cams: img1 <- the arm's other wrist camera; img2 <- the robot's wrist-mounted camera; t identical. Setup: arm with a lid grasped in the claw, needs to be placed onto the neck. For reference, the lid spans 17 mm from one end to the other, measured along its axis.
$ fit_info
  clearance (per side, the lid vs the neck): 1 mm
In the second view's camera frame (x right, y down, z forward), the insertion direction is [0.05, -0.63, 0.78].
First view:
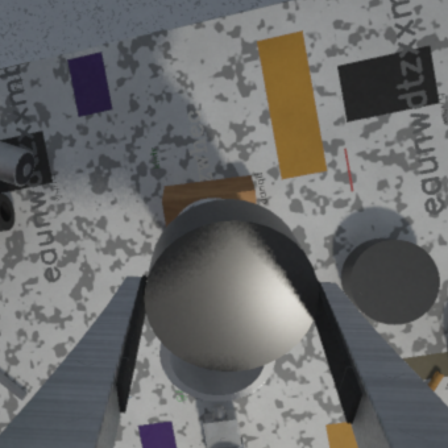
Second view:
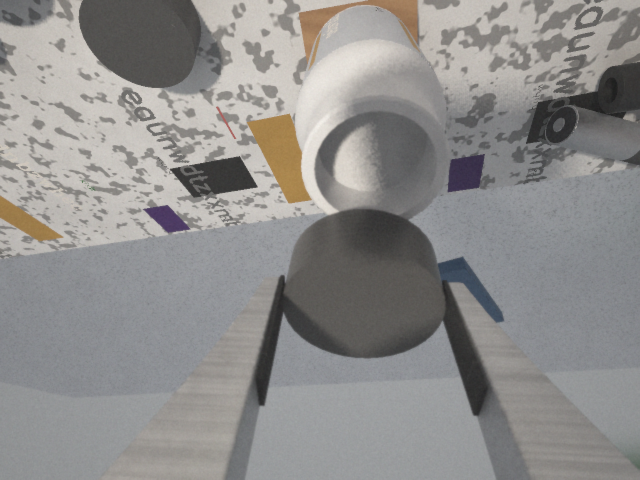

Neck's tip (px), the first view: [217, 358]
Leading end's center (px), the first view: [225, 270]
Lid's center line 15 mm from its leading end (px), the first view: [230, 297]
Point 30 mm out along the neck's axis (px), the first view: [219, 435]
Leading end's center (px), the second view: [362, 267]
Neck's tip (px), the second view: [374, 171]
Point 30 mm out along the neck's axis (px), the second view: [383, 245]
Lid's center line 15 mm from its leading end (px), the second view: [362, 304]
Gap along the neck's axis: 1 mm
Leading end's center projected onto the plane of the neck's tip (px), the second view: [362, 264]
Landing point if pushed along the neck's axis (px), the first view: [225, 268]

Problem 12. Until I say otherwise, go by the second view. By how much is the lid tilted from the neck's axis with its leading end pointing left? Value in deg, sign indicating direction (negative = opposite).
-2

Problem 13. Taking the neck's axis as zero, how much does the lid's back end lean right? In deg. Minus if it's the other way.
-2

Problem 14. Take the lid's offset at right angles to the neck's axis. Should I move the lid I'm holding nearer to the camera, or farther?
I should move it nearer.

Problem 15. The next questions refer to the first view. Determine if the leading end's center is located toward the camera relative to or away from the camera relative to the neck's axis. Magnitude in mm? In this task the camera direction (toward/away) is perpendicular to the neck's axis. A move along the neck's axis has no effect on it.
Toward, 32 mm

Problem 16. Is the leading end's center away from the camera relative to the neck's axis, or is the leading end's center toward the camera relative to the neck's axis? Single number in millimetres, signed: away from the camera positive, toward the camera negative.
-32
